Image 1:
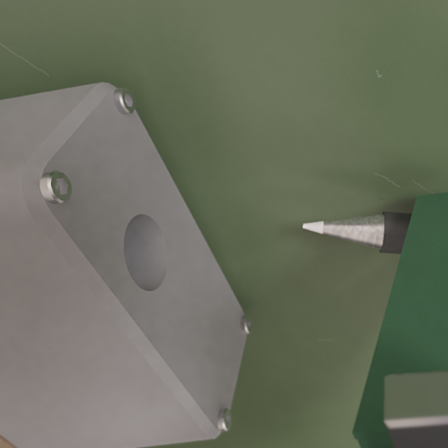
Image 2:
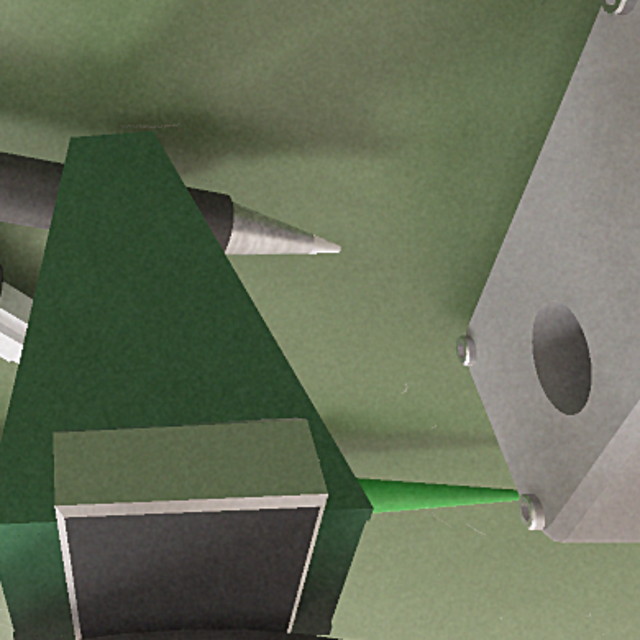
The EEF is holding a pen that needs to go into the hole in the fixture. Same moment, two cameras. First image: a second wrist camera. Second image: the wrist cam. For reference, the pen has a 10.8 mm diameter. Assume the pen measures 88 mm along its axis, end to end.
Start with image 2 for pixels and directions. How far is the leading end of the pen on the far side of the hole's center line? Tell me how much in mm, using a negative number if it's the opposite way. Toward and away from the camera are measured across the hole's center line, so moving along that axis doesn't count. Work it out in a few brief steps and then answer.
Image 2: leading end at x=338, y=249, hole at x=559, y=357
Image 1: leading end at x=303, y=225, hole at x=147, y=252
Let g be the gap along the axis, d the offset away from image 2's camera, and s the offset downward in image 2
s ≈ -17.9 mm
In image 2 it looks 28.4 mm out along the axis: 0.9 g + 0.43 d + 0.03 s = 28.4
In image 1 it looks -0.8 mm across the axis (down is positive): -1.0 d + 0.03 s = -0.8
Solving: g = 32.0 mm, d = 0.3 mm
=> 0.3
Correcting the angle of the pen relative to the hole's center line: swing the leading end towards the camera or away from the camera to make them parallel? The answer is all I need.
towards
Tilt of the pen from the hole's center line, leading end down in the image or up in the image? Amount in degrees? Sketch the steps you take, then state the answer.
Leading end at x=338, y=249
50 mm back along its center line: x=41, y=194
If it were straight, that would be at x=35, y=258
The difference has a component of 57.3 px up in the image
At about 6.07 px/mm, that's 57.3 / 6.07 = 9.4 mm
Its back end leans asin(9.4 / 50) = 11° that way, so its leading end points down in the image
=> down, 11°
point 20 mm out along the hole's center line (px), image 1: x=232, y=239
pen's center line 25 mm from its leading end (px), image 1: x=399, y=233
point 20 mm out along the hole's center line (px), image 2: x=426, y=359
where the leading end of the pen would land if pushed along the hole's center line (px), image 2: x=544, y=242
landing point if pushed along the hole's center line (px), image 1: x=184, y=243
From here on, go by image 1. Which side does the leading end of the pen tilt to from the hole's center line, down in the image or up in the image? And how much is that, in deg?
up, 13°
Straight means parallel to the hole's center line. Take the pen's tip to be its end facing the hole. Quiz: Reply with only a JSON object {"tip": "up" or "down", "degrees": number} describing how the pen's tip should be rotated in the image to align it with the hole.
{"tip": "down", "degrees": 13}
